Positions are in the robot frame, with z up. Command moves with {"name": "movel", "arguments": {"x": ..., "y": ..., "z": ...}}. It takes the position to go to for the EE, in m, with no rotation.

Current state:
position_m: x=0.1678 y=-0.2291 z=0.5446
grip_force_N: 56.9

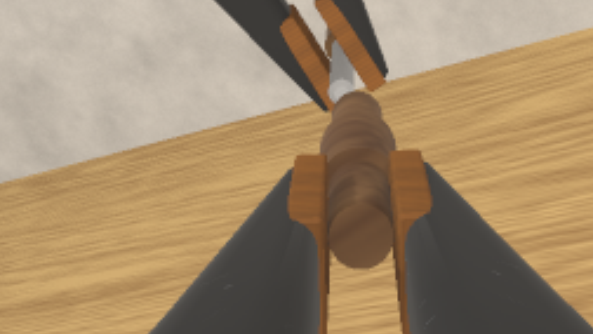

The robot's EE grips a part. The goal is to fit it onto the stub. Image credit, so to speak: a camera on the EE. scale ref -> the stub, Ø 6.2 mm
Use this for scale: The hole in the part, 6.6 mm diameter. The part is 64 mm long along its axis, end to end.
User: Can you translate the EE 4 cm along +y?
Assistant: {"name": "movel", "arguments": {"x": 0.1678, "y": -0.1891, "z": 0.5446}}
